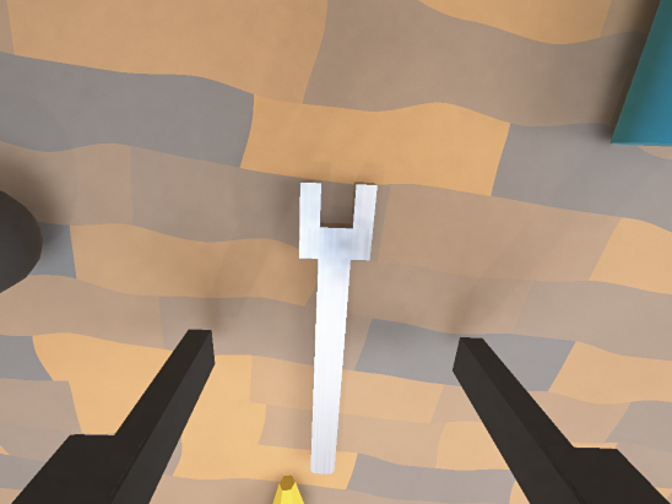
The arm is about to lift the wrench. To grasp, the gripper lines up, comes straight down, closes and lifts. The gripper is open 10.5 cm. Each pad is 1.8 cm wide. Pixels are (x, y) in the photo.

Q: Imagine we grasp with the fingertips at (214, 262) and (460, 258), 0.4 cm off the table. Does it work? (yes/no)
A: yes
